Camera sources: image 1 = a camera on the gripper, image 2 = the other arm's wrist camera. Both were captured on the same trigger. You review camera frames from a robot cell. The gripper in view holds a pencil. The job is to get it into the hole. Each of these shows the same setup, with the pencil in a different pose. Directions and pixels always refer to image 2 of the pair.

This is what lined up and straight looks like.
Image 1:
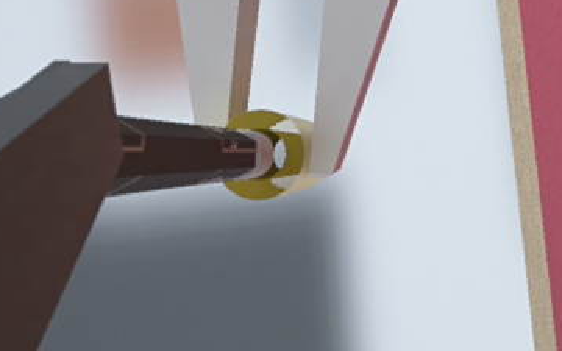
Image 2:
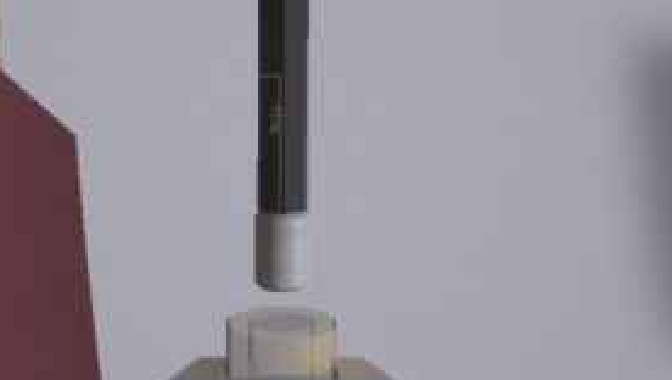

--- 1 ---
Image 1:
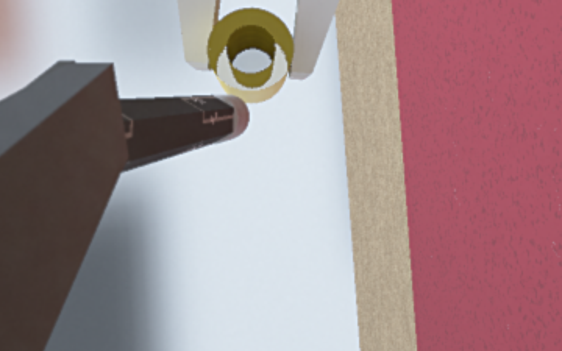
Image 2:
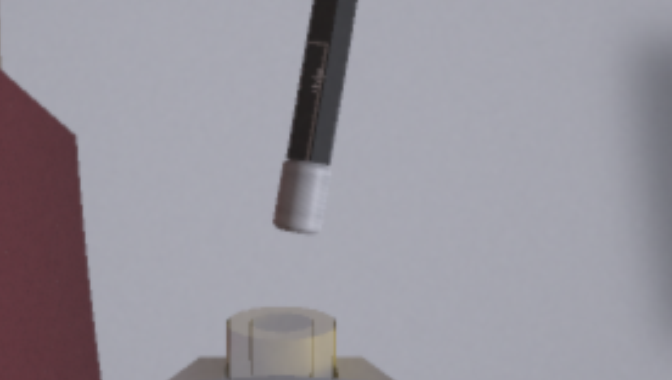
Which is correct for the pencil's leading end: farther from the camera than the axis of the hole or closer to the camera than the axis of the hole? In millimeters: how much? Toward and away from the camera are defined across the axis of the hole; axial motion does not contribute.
17.9 mm farther
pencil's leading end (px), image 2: x=295, y=231
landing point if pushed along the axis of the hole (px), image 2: x=295, y=296

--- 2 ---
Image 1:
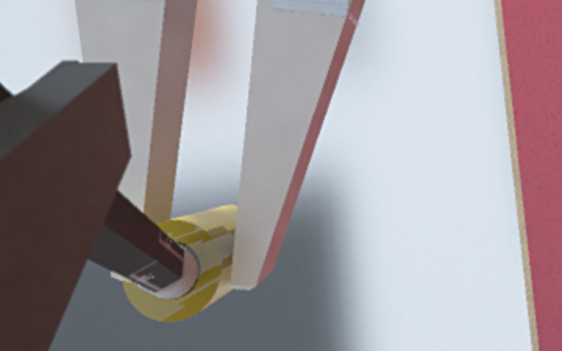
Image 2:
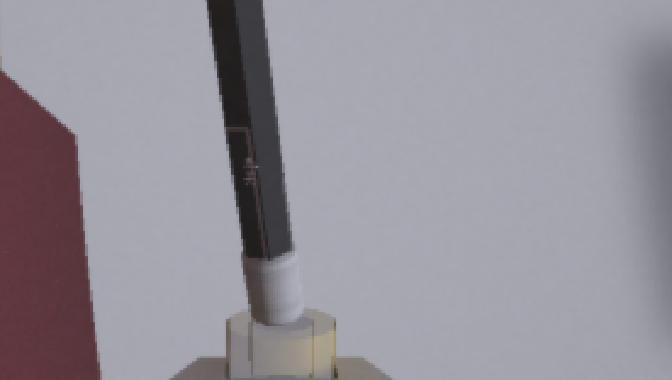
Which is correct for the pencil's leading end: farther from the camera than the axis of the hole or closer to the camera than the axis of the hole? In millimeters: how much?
0.4 mm farther
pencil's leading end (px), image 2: x=277, y=314
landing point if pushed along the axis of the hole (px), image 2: x=277, y=321

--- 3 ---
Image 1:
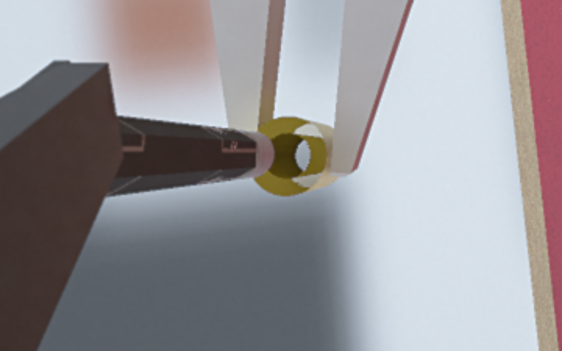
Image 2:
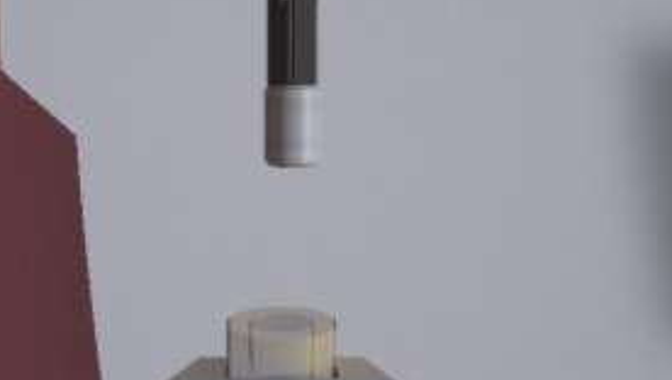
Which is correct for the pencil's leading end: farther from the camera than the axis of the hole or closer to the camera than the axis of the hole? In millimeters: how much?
0.3 mm closer
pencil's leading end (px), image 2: x=291, y=165
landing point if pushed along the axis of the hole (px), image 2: x=290, y=322

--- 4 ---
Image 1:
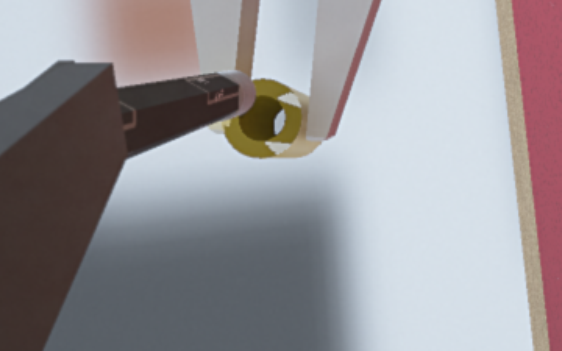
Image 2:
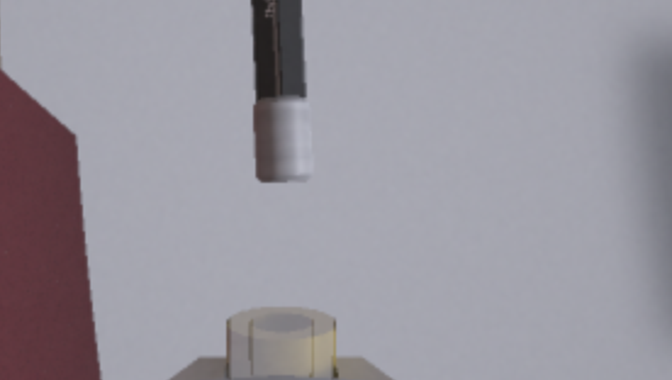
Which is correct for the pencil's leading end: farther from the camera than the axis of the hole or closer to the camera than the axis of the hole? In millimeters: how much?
4.3 mm closer
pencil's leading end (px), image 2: x=284, y=181
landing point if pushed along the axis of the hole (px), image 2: x=284, y=329

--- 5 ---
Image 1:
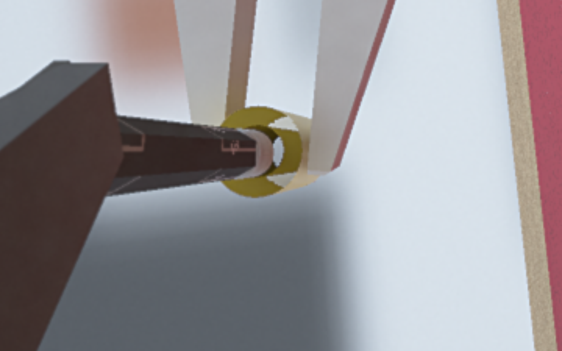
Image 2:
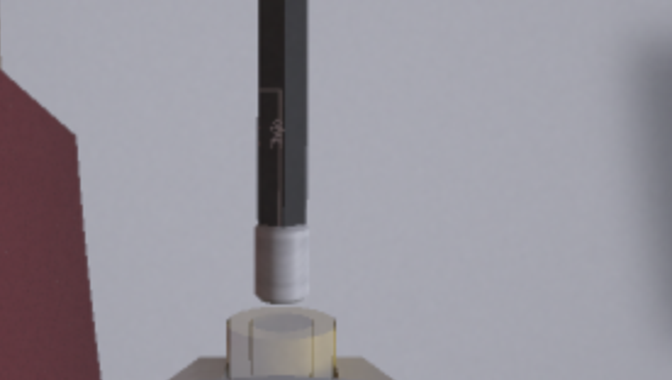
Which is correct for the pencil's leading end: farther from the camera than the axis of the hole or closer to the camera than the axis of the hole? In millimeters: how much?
0.5 mm farther
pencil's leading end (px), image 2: x=281, y=298
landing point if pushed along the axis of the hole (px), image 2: x=281, y=321
